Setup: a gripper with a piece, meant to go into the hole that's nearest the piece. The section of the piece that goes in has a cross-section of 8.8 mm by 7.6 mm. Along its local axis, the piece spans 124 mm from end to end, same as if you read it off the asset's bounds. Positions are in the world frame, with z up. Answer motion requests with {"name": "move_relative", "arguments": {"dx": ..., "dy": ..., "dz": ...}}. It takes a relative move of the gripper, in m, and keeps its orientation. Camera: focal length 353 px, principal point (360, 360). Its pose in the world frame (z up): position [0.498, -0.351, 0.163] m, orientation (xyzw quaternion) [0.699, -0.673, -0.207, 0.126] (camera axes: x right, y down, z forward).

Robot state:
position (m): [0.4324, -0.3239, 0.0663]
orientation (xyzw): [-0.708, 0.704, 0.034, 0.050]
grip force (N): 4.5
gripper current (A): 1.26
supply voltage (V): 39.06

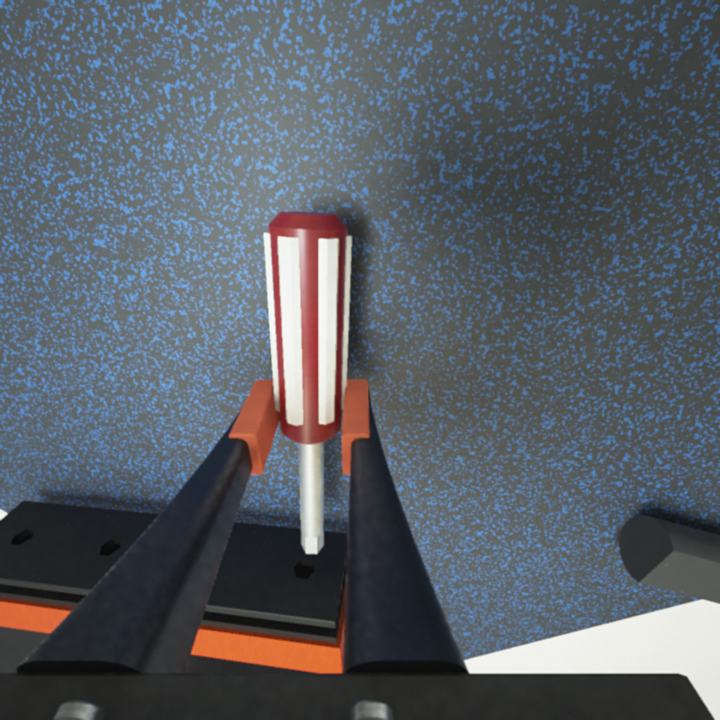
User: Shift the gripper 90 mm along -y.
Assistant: {"name": "move_relative", "arguments": {"dx": 0.0000, "dy": -0.0900, "dz": 0.0000}}
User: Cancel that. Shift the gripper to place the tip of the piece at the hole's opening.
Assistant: {"name": "move_relative", "arguments": {"dx": -0.0138, "dy": 0.0041, "dz": 0.0015}}
